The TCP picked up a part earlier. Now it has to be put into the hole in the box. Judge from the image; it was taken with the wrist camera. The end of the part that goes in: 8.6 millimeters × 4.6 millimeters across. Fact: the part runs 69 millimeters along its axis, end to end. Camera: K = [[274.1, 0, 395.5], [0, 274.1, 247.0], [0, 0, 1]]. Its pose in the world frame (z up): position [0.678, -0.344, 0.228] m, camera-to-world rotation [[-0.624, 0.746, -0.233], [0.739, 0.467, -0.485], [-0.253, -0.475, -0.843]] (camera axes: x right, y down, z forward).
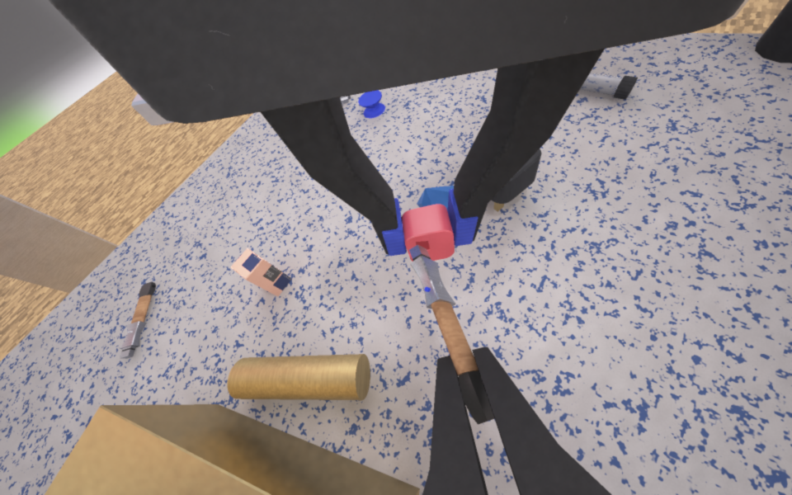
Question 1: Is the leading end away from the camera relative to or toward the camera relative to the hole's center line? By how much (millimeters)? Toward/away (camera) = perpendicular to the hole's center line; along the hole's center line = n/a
Toward, 3.9 mm
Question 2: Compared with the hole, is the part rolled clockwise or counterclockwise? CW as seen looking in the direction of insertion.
Counterclockwise
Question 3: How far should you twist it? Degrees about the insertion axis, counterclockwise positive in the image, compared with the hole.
-31
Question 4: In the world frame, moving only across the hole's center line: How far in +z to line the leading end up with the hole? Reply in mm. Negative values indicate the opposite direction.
-4.1
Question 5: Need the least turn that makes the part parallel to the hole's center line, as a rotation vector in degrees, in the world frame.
[0, 0, -11]
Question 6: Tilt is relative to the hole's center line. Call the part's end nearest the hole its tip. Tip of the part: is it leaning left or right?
Left.
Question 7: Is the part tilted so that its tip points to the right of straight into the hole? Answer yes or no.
no
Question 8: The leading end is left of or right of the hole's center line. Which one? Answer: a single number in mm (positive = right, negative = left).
-2.4
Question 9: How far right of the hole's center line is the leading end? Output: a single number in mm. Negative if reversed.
-2.4
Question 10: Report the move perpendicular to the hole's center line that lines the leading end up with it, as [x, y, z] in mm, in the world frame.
[-1.3, 1.5, -4.1]
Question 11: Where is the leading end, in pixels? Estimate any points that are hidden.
[418, 249]
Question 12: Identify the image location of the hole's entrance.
[423, 246]
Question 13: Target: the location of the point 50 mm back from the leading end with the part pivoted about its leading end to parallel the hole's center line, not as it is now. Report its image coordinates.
[437, 365]
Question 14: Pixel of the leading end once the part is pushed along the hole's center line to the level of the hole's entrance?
[417, 242]
